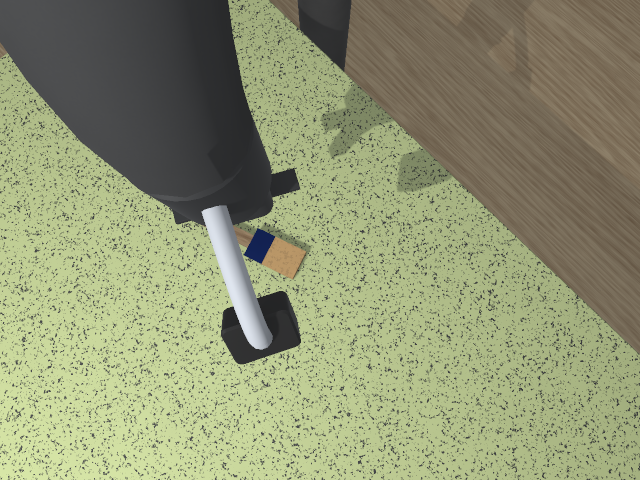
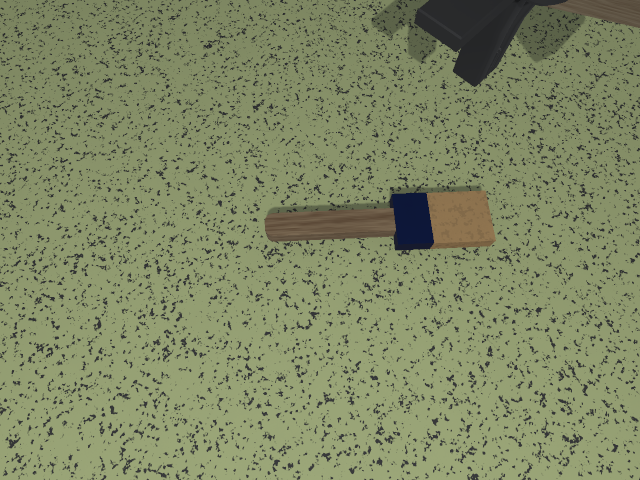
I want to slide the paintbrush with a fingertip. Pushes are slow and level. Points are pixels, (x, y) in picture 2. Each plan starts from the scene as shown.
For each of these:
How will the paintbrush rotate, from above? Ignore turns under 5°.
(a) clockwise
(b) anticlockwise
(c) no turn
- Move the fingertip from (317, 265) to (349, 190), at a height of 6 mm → a
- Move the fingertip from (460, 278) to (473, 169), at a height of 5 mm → b
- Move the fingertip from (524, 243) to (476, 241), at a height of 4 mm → c
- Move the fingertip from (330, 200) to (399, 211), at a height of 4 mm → c
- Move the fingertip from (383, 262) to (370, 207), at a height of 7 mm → a
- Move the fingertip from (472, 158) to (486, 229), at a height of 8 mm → a
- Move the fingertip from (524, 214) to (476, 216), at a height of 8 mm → c
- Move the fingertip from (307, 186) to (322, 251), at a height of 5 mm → b
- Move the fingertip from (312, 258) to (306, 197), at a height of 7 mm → a
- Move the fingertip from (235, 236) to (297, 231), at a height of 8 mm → c
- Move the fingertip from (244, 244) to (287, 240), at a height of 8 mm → c
